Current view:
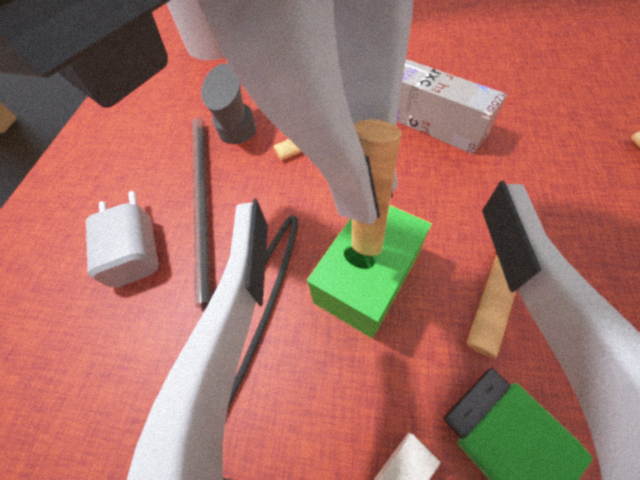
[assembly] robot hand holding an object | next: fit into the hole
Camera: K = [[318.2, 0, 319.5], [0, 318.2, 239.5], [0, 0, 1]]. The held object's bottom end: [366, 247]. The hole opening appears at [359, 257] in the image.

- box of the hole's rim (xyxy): [344, 246, 374, 268]
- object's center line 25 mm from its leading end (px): [369, 216]
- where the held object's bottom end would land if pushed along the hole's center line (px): [366, 251]

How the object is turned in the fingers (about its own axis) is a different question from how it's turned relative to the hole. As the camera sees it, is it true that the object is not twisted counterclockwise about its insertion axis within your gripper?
No

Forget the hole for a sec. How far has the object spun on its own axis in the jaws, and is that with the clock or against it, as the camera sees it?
12.3 degrees against the clock

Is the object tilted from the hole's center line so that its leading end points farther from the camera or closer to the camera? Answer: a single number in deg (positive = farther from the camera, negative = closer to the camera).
-0.7

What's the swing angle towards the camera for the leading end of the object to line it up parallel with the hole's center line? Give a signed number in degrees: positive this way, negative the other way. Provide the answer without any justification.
-0.7

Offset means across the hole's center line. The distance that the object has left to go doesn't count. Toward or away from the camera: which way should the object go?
Toward the camera

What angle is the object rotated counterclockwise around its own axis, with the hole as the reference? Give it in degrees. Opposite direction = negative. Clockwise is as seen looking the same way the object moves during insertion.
12.3

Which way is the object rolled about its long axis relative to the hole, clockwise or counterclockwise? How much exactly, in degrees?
12.3° counterclockwise

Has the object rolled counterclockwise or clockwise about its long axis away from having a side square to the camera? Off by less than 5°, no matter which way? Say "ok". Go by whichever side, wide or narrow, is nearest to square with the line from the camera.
clockwise

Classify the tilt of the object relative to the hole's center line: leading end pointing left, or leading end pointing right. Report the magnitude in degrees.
0.7° right
